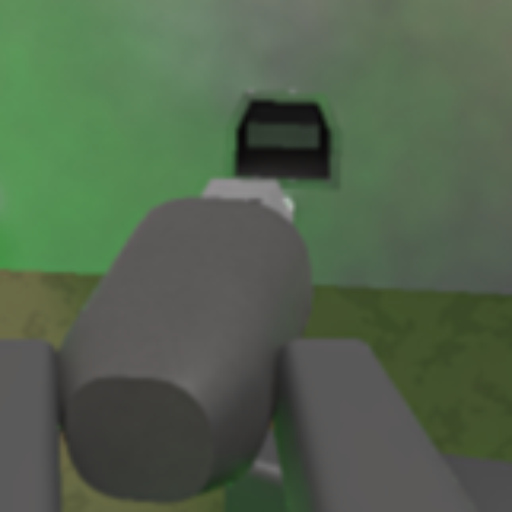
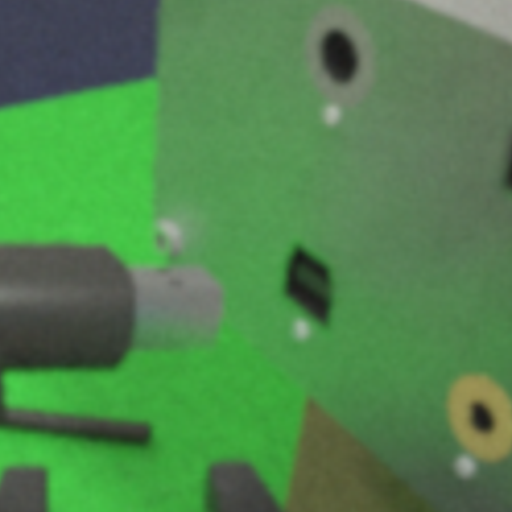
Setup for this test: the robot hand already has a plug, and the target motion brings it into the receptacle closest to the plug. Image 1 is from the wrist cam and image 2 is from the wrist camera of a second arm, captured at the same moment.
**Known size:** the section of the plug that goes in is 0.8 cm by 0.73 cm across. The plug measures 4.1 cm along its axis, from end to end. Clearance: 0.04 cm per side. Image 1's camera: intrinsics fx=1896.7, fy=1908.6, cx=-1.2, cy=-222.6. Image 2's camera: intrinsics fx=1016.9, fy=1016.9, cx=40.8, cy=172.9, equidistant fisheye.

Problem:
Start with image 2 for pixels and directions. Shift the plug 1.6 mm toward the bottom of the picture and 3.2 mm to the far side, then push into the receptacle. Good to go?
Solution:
Not yet. That move goes the wrong way. Swing the plug's tail end 15° toward the bottom of the picture, pivoting on its tip. Roll it 6° clockwise, as seen from its tail end. Move the plug 1.6 mm toward the bottom of the picture and 3.2 mm to the near side. Then push it straight in.
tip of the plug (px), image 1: [246, 220]
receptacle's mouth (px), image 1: [283, 140]
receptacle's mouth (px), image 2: [309, 283]
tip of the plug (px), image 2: [206, 304]
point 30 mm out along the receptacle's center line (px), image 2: [89, 358]
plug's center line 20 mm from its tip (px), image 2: [43, 306]
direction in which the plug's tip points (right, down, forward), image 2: [0.95, 0.04, 0.32]
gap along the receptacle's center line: 12.5 mm
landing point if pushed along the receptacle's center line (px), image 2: [290, 276]
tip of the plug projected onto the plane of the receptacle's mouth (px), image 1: [245, 147]
